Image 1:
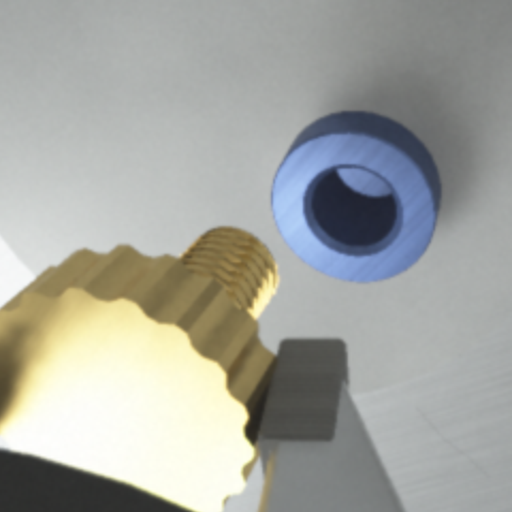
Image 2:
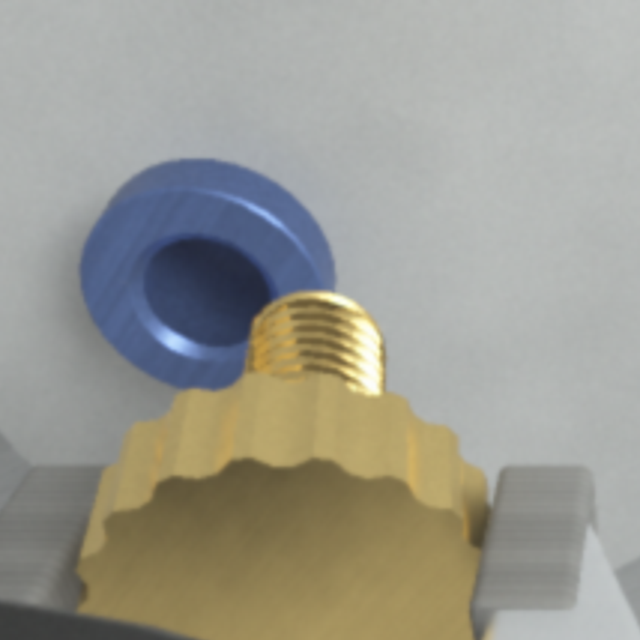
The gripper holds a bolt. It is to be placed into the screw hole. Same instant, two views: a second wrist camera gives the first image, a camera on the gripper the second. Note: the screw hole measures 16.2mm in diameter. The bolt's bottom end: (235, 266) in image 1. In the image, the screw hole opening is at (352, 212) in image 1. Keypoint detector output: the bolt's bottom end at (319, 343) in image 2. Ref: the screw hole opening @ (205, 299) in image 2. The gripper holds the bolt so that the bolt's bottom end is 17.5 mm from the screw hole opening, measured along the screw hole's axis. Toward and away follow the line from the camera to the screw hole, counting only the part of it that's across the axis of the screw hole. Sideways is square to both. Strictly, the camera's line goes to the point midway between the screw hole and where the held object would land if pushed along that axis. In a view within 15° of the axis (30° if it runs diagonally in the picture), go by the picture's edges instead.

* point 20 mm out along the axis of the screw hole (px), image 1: (331, 268)
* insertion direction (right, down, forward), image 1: [0.12, -0.63, 0.77]
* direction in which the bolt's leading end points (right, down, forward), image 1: [0.18, -0.56, 0.81]
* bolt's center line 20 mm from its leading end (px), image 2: (311, 447)
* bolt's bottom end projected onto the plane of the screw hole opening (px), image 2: (336, 276)
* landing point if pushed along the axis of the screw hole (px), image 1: (262, 218)
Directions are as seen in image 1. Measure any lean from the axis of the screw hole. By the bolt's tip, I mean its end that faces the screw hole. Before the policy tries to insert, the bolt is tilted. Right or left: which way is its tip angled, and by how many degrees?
Right, 6 degrees
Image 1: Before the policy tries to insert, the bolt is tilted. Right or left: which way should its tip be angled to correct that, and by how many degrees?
Left, 6 degrees
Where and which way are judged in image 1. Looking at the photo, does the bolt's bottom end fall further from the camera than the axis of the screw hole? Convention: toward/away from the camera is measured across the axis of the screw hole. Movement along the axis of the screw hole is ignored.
yes
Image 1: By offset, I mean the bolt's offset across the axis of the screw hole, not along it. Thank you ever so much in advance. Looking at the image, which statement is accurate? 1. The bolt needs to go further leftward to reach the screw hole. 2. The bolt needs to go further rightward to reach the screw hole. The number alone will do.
2
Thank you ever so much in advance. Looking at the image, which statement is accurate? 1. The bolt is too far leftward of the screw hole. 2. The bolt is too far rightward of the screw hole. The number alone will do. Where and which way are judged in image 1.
1
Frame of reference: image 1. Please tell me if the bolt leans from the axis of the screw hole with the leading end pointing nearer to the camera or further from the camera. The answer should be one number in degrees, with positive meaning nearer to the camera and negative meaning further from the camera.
-2
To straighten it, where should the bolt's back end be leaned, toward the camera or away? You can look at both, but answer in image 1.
It should be leaned away from the camera.
